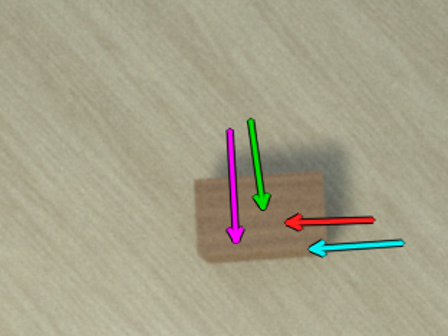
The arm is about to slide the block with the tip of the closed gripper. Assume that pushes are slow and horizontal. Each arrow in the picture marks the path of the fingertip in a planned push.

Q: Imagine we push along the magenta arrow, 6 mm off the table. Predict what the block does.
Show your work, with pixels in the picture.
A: The push goes from (229, 130) to (236, 240).
In the picture, it goes mostly down.
The center of mass is at (263, 219). Projected to the push's height, it's at (264, 223).
The push's line passes left of the center of mass.
Pushing down, left of the center of mass, turns it counterclockwise.
Answer: It slides, and turns counterclockwise by about 50° (seen from above).
